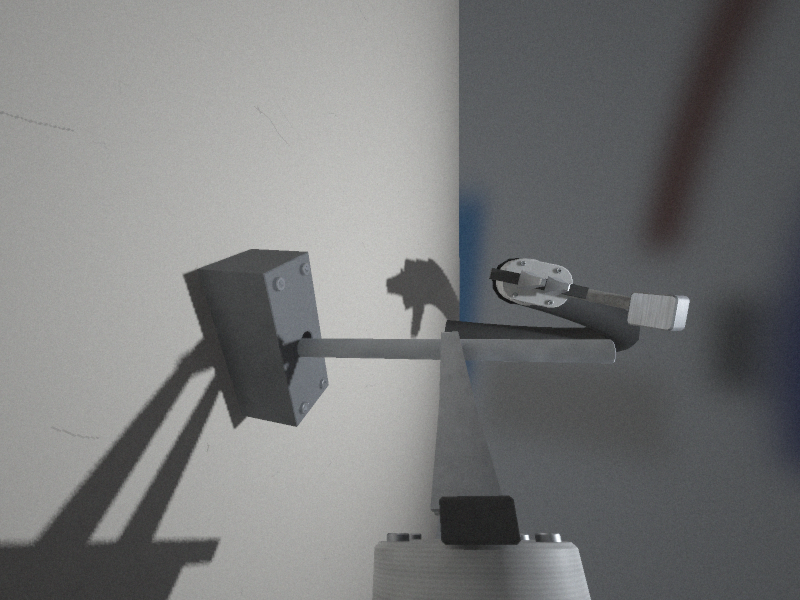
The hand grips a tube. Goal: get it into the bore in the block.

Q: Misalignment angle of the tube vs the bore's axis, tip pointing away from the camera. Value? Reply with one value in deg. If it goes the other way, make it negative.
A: 1.5

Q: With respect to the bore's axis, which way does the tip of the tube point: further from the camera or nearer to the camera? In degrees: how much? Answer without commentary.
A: Further, 1.5°

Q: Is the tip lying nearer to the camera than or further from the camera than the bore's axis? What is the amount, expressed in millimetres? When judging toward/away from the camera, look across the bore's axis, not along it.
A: Nearer, 3.4 mm

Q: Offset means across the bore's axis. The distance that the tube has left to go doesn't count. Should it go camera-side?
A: No.

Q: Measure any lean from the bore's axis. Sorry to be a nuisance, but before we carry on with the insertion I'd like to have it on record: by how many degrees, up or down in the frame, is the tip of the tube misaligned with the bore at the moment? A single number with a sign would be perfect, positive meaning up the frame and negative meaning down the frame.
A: -6.2°

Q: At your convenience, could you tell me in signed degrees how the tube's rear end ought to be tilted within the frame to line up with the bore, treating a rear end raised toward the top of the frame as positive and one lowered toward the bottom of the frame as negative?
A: -6.2°

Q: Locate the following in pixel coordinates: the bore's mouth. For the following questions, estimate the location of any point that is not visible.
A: [307, 341]

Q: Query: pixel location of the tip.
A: [302, 347]

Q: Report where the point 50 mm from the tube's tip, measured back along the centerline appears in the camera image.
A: [424, 349]

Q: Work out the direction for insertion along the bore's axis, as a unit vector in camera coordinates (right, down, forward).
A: [-0.96, -0.09, 0.26]

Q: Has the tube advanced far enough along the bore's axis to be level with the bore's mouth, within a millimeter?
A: Yes

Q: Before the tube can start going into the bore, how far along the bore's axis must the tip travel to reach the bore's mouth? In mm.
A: 0.6 mm

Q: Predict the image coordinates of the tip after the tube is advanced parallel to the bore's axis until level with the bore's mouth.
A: [301, 347]
